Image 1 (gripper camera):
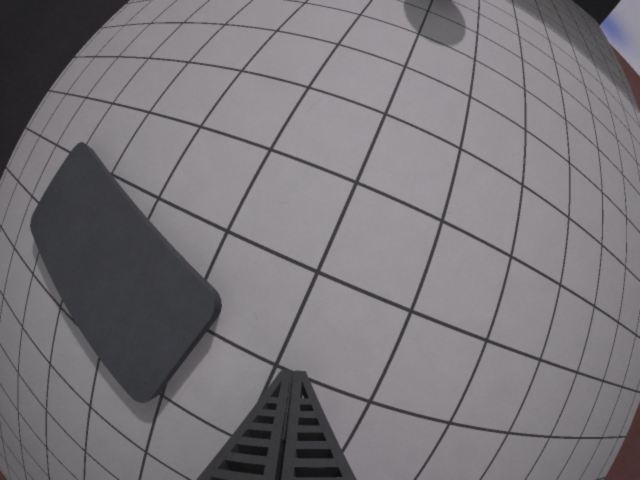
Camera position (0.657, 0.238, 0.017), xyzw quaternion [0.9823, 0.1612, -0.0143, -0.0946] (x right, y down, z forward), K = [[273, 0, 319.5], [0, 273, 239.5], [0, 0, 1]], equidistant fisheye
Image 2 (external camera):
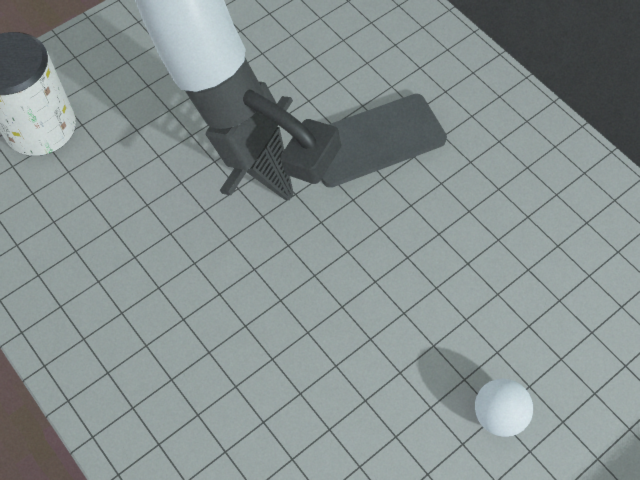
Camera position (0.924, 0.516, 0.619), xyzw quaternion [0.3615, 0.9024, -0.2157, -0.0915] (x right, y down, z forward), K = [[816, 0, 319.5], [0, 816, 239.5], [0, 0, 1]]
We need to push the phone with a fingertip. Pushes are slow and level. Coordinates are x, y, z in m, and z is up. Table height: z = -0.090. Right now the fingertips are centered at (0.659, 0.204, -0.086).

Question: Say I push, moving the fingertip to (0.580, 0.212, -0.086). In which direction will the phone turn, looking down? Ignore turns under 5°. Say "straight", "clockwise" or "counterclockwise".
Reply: straight

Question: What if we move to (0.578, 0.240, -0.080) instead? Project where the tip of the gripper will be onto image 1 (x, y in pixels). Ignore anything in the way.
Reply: (146, 219)

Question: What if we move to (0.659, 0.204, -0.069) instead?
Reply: (289, 390)

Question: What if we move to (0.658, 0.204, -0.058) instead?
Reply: (282, 404)

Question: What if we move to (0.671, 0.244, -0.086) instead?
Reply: (359, 289)

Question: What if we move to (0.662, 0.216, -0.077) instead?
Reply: (311, 354)
